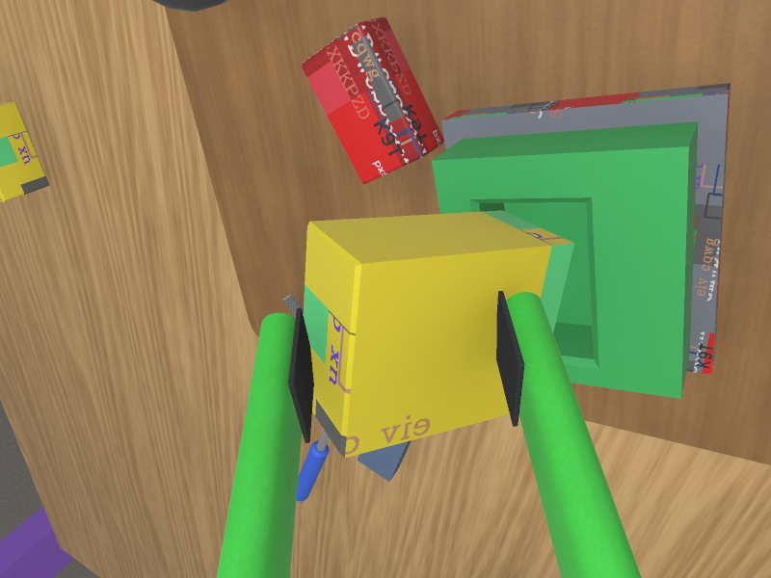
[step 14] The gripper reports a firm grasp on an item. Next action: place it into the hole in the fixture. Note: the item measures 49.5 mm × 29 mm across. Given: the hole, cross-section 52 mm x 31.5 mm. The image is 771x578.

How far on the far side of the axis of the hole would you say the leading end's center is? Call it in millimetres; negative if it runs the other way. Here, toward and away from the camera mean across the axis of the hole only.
0.1

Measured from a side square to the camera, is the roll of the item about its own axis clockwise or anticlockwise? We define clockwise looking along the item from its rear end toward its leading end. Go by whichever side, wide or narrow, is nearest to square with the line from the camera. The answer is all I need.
clockwise

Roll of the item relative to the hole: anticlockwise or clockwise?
clockwise

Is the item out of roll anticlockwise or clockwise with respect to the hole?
clockwise

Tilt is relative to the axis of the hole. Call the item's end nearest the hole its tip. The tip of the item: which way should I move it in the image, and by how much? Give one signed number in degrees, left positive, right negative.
34.6°

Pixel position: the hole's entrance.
(535,285)

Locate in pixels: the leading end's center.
(521,307)

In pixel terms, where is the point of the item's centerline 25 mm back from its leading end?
(449,318)

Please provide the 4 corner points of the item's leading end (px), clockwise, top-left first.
(506,214), (573,245), (536,402), (480,356)

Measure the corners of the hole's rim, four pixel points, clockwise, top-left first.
(476,205), (584,204), (592,363), (495,350)

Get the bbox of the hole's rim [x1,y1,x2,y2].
[476, 204, 592, 363]

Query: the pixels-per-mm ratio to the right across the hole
3.3

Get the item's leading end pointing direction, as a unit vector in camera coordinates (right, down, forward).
[0.88, -0.11, 0.47]

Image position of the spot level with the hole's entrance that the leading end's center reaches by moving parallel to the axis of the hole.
(535,286)
